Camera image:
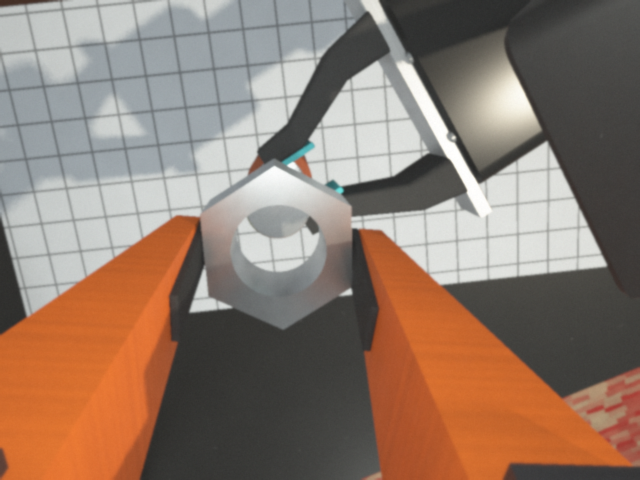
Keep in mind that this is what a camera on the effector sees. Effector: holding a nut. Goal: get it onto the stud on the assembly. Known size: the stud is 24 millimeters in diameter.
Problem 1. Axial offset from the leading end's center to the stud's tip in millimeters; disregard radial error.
Unclear when looking along the axis: probably 15 to 32 mm. A side view would settle it.
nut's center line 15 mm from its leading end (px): (278, 246)
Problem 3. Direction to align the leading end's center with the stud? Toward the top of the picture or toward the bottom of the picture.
up
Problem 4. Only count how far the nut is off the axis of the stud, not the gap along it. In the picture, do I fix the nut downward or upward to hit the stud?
Fix it upward in the picture.
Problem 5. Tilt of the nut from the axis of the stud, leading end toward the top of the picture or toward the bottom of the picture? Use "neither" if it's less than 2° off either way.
neither
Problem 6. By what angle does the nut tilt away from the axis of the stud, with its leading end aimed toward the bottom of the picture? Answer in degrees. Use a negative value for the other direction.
0
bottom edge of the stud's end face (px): (278, 237)
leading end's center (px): (278, 232)
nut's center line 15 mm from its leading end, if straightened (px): (277, 246)
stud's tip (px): (277, 207)
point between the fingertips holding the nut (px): (279, 241)
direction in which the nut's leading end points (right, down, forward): [-0.10, -0.26, 0.96]
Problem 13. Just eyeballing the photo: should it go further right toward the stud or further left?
It should go further left.
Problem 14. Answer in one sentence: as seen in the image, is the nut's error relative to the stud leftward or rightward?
Its error is rightward.
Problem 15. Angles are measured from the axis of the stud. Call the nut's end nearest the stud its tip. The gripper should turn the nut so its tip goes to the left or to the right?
So the tip goes to the right.
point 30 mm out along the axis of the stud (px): (275, 228)
